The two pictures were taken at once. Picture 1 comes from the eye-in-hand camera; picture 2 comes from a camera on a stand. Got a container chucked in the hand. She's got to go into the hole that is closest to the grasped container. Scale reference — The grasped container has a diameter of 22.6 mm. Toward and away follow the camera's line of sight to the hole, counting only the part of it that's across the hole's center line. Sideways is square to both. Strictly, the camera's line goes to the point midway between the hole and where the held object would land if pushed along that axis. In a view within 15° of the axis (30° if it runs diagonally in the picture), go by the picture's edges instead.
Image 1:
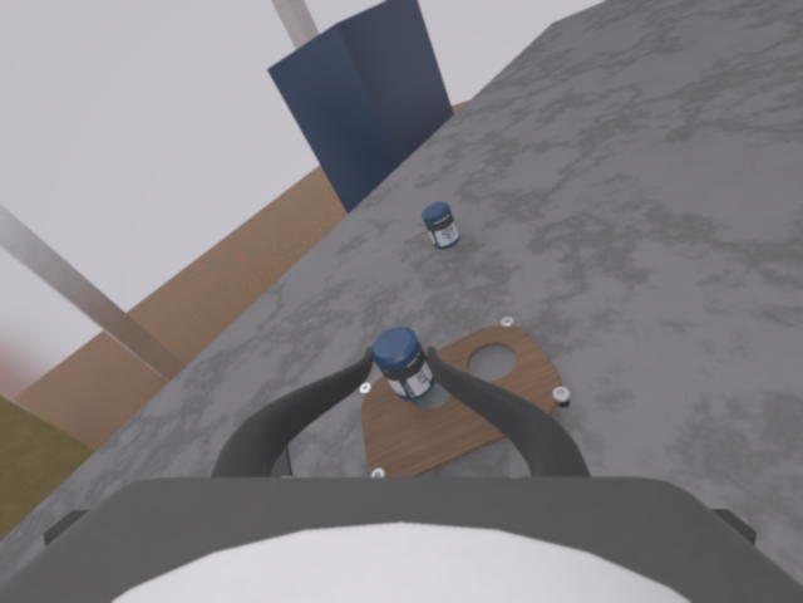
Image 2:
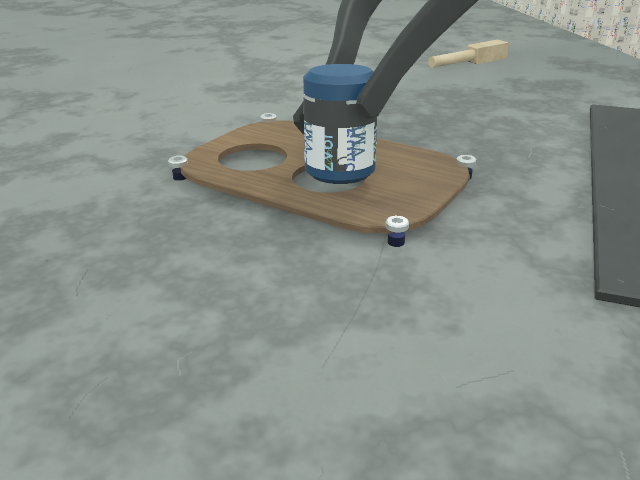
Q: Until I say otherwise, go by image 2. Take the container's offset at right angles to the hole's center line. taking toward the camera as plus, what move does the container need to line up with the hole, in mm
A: -6.7 mm

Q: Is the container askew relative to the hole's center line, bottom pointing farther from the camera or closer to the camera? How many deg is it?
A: Closer, 4 deg
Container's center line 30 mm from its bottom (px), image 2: (340,79)
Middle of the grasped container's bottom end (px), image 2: (340,173)
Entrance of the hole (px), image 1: (432,388)
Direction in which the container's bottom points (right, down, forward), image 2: [0.01, 0.89, 0.45]
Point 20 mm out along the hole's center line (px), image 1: (417,363)

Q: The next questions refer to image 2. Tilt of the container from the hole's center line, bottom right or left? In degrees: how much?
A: 0 deg
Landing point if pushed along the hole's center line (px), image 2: (340,184)
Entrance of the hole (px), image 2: (329,176)

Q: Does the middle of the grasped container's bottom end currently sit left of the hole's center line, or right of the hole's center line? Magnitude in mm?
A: Right, 3.6 mm
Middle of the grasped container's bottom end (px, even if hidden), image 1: (415,383)
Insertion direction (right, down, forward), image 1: [0.40, 0.73, 0.55]
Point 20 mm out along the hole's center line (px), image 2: (328,118)
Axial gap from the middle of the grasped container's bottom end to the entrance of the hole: 3.9 mm
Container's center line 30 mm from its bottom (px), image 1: (394,346)
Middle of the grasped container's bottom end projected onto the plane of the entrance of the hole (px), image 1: (418,388)
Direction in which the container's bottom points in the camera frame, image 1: [0.36, 0.71, 0.60]
